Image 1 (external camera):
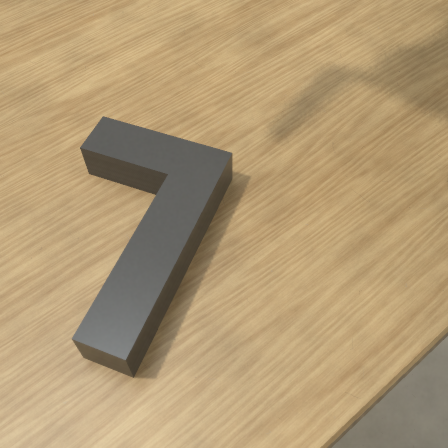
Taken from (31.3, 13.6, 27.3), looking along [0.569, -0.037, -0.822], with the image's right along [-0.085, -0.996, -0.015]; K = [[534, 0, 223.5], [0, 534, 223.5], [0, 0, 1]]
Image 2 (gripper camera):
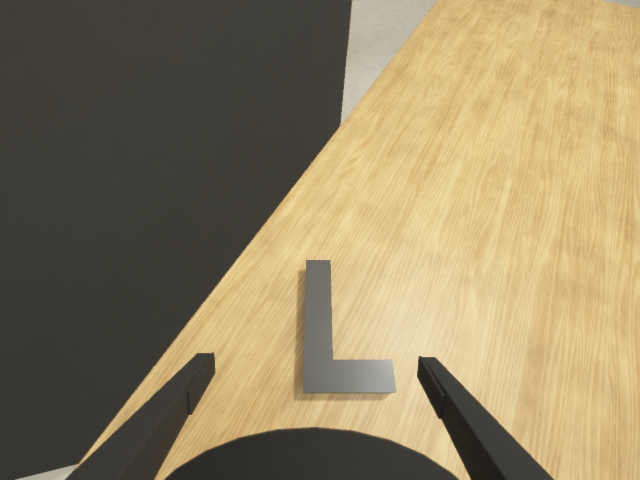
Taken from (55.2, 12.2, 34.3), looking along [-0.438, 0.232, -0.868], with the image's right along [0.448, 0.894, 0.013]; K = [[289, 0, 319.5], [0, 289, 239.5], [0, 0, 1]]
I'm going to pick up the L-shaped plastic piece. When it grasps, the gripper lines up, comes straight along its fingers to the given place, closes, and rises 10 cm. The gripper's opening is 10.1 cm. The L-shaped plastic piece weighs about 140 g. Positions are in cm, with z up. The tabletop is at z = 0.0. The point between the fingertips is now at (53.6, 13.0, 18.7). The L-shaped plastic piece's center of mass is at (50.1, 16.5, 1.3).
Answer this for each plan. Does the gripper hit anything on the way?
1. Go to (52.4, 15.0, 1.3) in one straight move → Yes.
